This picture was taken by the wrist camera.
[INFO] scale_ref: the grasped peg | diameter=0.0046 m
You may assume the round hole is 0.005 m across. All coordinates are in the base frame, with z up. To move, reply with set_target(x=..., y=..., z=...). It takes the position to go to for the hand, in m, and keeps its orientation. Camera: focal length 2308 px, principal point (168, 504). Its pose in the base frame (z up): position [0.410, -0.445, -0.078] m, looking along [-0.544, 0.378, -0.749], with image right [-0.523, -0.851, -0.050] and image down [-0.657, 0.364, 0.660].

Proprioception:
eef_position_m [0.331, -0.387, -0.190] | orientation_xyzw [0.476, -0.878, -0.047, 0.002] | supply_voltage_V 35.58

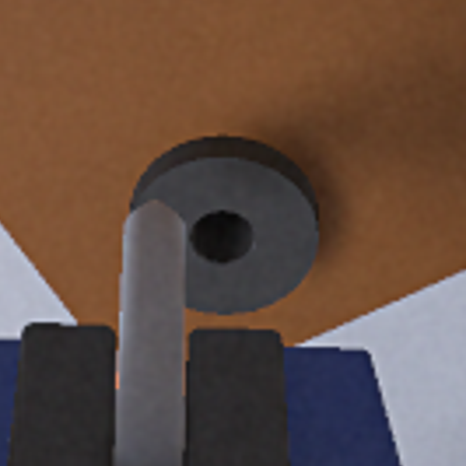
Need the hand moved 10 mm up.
set_target(x=0.331, y=-0.387, z=-0.180)
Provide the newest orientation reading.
[0.476, -0.878, -0.047, 0.002]
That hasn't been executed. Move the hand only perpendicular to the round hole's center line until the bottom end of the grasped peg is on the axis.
set_target(x=0.322, y=-0.388, z=-0.190)
